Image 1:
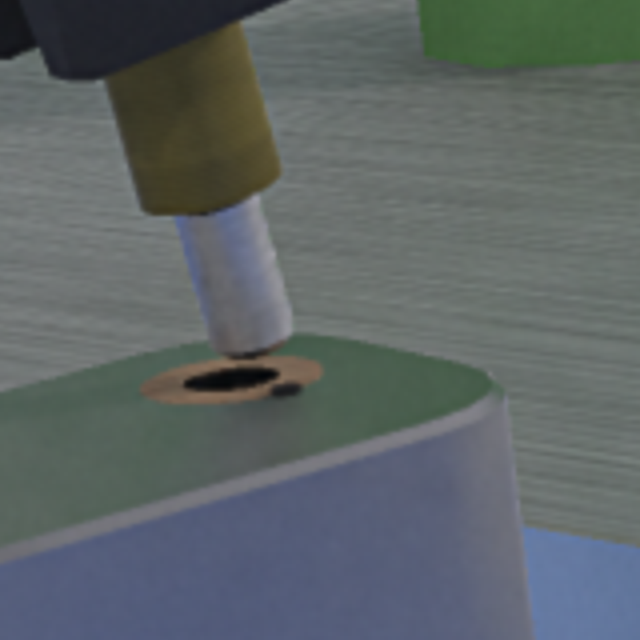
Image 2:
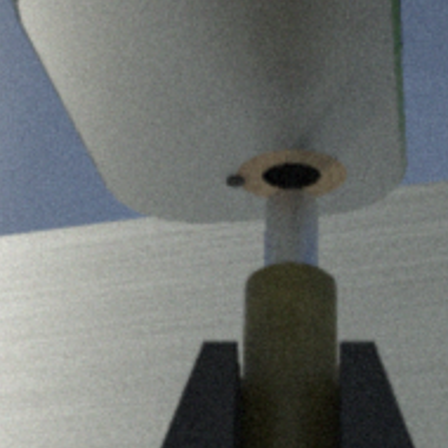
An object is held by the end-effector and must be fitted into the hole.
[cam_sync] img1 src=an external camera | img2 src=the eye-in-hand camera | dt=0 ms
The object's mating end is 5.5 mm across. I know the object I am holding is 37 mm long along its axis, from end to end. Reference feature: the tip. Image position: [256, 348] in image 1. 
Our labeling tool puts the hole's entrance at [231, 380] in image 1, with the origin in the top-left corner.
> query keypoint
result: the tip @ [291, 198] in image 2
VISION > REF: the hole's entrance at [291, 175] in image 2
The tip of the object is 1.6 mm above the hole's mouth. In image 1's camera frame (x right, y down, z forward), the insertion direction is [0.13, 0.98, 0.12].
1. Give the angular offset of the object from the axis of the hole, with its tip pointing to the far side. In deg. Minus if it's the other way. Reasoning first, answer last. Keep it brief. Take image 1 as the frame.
If it were straight, the object would be seen about 77° from end-on
It's seen about 71° from end-on
Its tail end leans 77 - 71 = 6° to the near side, so its tip points to the far side
So: 6
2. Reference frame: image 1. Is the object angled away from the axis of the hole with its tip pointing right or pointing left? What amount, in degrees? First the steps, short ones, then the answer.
Tip at [256, 348]
10 mm back along its center line: [215, 202]
If it were straight, that would be at [237, 193]
The difference has a component of 22.9 px left
At about 15.97 px/mm, that's 22.9 / 15.97 = 1.4 mm
Its tail end leans asin(1.4 / 10) = 8° that way, so its tip points right
So: 8 deg right
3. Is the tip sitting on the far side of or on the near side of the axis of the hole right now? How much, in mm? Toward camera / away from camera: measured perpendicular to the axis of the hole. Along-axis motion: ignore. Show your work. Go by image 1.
Image 1: tip at [256, 348], hole at [231, 380]
Image 2: tip at [291, 198], hole at [291, 175]
Let g be the gap along the axis, d the offset away from image 1's camera, and s the offset to the right in image 1
s ≈ 1.8 mm
In image 1 it looks 1.8 mm out along the axis: 0.97 g + 0.24 d = 1.8
In image 2 it looks 0.0 mm across the axis (right is positive): 0.88 d - 0.47 s = 0.0
Solving: g = 1.6 mm, d = 1.0 mm
So: 1.0 mm to the far side
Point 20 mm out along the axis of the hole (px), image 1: [192, 69]
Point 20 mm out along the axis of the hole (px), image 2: [295, 358]
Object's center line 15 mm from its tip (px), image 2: [290, 321]
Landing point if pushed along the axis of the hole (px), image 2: [291, 184]
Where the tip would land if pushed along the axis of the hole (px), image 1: [259, 373]
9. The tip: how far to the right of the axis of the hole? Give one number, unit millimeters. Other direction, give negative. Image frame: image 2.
0.0
